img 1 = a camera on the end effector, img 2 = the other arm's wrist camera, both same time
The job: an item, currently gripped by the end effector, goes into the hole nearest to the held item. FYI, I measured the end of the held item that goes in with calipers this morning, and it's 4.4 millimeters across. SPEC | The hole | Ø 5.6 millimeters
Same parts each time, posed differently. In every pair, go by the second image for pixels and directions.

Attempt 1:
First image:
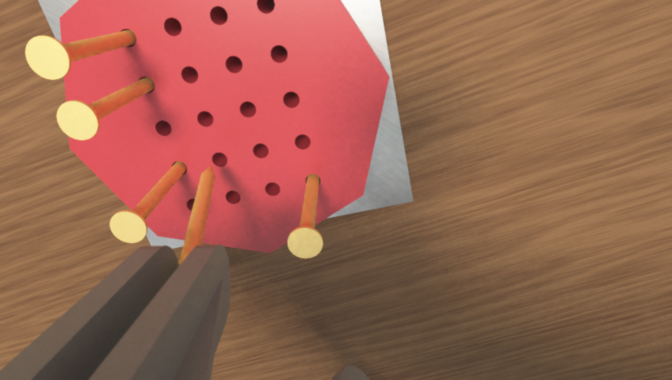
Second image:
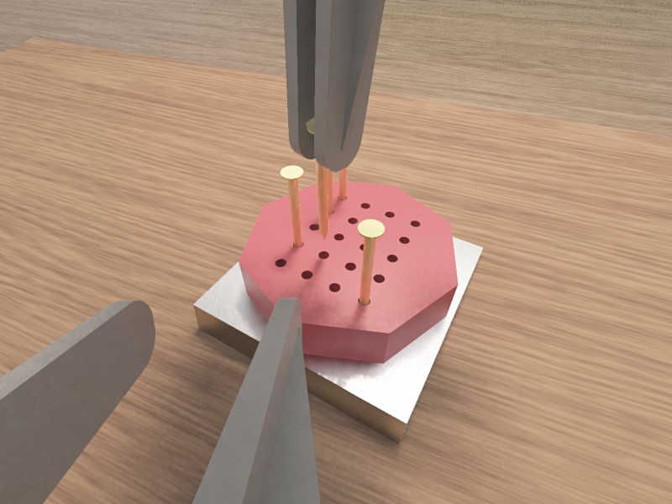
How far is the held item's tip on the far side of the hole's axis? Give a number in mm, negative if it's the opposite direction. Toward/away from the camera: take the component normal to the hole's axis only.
1.3
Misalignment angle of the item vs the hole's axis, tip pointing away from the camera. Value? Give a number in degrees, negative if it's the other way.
10.7
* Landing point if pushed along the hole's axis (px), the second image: (324, 253)

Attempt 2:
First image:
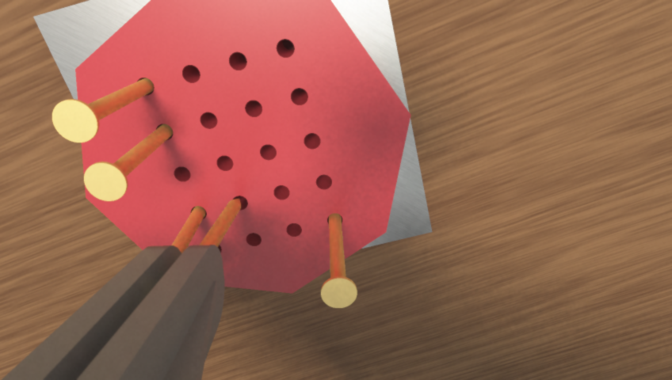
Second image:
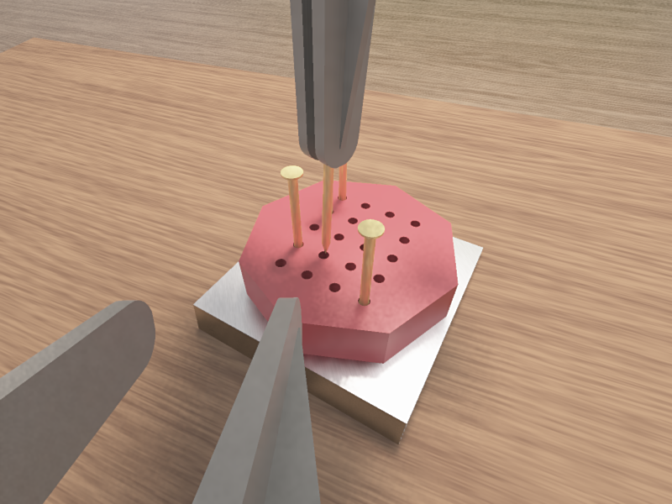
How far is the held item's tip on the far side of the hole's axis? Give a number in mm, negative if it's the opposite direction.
1.2
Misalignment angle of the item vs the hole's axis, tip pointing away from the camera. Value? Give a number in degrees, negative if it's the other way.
-4.9
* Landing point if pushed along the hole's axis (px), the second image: (325, 253)

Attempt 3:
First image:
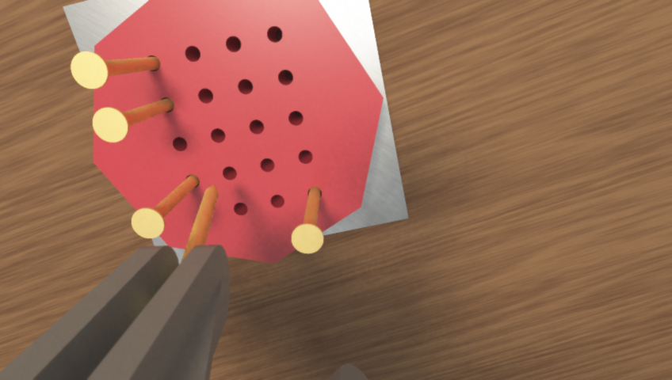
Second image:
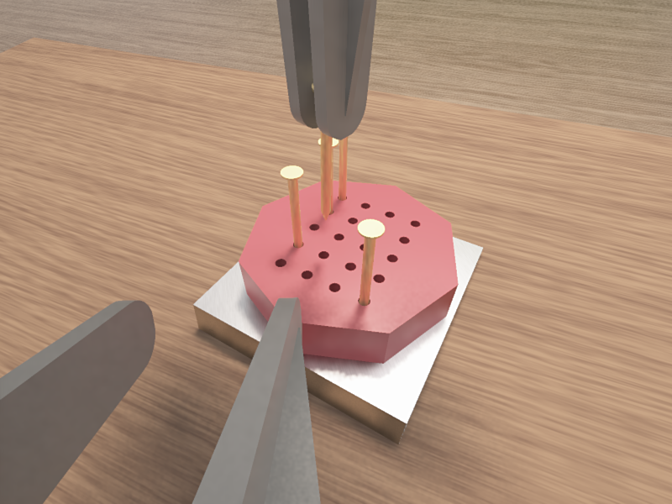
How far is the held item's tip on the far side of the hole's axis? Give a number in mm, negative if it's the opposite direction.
1.4
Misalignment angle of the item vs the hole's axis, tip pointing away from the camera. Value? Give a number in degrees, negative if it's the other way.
9.5
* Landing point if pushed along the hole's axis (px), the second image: (326, 252)

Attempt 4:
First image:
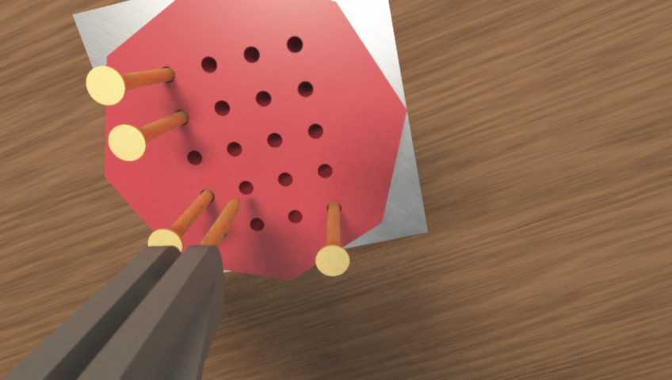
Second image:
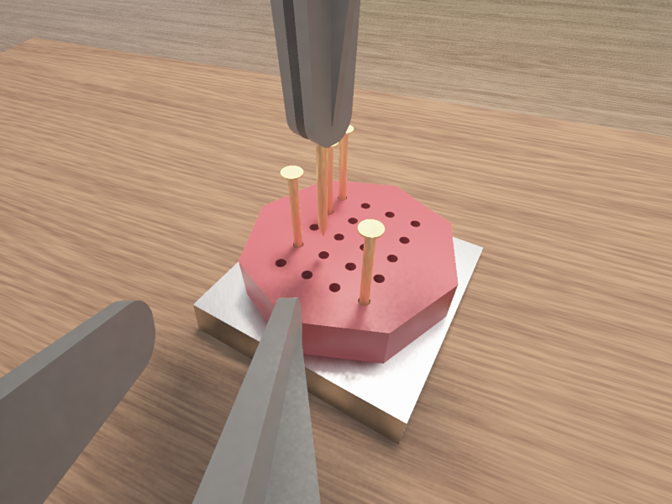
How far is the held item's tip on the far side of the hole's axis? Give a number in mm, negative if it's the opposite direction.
0.0
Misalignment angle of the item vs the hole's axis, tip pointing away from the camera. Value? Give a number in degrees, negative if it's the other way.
0.0
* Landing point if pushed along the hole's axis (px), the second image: (323, 255)
